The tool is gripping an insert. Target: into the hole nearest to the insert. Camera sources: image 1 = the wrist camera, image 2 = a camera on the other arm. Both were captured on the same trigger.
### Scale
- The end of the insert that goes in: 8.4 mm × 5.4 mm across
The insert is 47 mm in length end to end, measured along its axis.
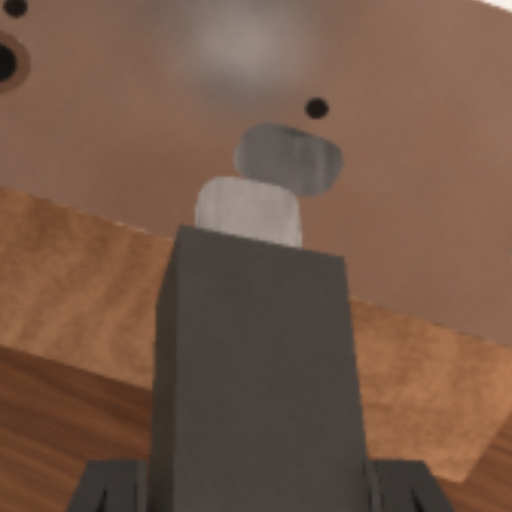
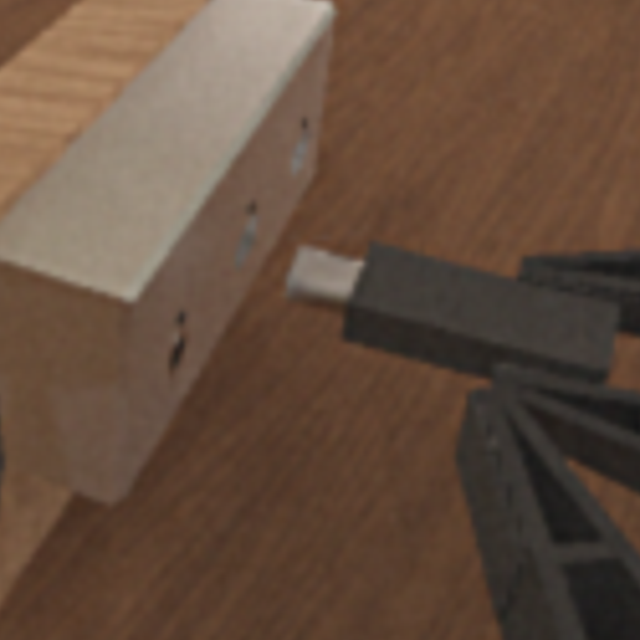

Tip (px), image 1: (246, 205)
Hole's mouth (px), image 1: (288, 160)
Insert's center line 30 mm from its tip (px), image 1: (256, 480)
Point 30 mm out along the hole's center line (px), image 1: (308, 405)
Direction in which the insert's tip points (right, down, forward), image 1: [0.02, -0.51, 0.86]
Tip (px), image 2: (294, 272)
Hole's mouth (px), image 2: (246, 241)
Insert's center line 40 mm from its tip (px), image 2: (562, 344)
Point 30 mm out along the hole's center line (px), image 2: (440, 294)
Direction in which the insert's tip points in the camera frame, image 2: [-0.92, -0.23, 0.31]
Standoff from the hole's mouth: 8.8 mm
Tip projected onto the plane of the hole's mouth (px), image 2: (237, 256)
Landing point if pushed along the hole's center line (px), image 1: (244, 144)
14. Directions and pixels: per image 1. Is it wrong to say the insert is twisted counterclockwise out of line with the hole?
No
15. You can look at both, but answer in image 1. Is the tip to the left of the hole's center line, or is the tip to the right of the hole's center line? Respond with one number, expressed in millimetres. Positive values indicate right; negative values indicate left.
-3.8
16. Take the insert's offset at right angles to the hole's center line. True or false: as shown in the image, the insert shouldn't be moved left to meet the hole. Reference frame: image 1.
True
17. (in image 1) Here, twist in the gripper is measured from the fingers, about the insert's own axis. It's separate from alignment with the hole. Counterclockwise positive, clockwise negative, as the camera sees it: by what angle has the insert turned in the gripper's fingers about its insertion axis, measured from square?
-13°
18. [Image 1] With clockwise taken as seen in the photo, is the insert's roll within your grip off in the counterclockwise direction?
No
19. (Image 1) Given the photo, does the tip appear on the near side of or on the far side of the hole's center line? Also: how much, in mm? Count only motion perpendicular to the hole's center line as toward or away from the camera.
Near side, 2.0 mm
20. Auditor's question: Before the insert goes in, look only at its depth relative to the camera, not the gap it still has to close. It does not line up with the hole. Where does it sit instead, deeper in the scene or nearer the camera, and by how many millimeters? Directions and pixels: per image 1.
Nearer the camera, 2.0 mm
